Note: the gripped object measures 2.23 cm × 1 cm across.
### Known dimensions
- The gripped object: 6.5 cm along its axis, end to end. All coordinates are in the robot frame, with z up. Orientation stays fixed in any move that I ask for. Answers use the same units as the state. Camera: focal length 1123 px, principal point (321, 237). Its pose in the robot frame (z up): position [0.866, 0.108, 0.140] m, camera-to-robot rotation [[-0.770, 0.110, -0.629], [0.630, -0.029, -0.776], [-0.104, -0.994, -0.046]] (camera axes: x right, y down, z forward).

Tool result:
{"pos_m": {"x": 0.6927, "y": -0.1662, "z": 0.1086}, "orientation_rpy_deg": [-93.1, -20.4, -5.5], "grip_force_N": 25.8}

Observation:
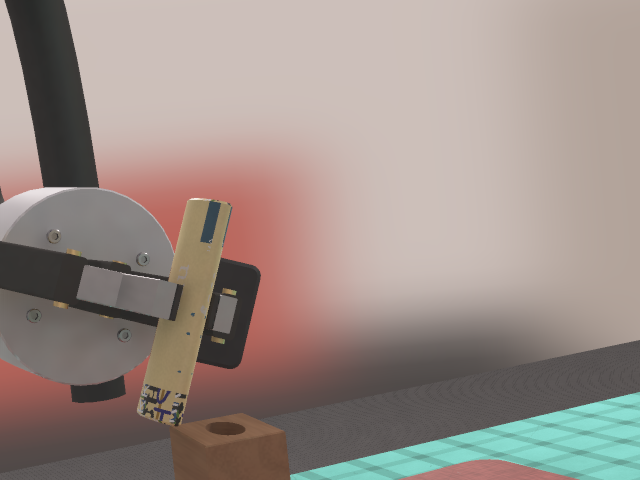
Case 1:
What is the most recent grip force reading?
25.8 N
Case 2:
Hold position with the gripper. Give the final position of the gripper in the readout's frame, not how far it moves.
{"x": 0.6927, "y": -0.1662, "z": 0.1086}
